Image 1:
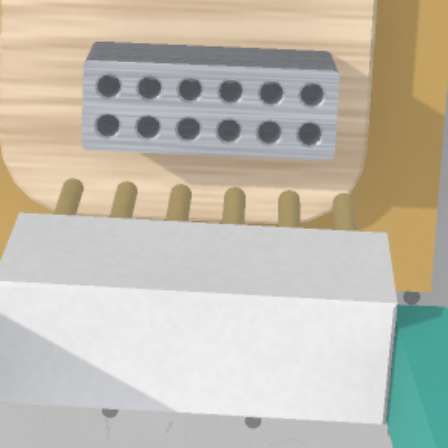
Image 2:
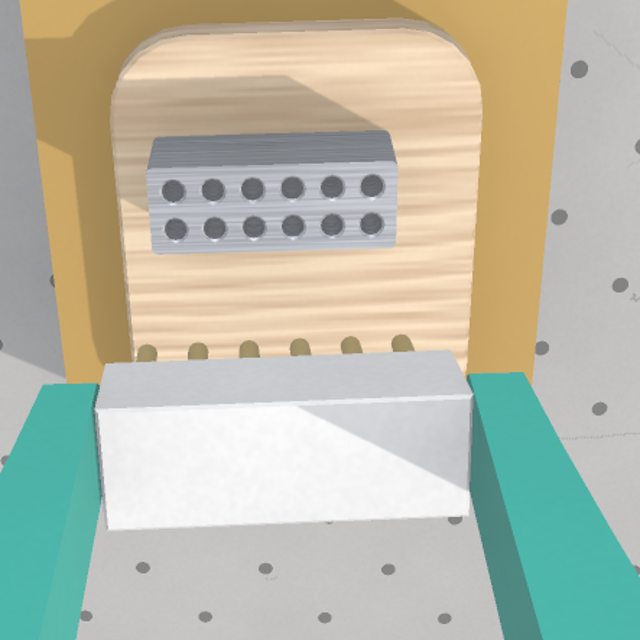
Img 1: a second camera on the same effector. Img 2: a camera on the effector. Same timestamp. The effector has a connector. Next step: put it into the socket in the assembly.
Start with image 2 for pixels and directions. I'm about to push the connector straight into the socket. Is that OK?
Not yet. Tilt the connector's tail end 9° to the far side, pivoting on its leading end. Then guide it straight in.
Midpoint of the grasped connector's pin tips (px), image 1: [206, 219]
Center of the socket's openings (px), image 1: [209, 110]
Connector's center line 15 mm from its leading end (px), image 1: [198, 298]
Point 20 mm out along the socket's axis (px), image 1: [208, 152]
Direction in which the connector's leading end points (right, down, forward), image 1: [0.04, -0.36, 0.93]
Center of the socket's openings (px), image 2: [272, 208]
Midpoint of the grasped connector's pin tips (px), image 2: [275, 373]
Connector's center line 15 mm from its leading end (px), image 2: [281, 426]
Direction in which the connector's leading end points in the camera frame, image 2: [-0.03, -0.42, 0.91]
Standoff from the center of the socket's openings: 44.9 mm
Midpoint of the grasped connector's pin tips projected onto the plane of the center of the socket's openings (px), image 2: [272, 210]
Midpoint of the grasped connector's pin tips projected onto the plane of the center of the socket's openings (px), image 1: [209, 108]
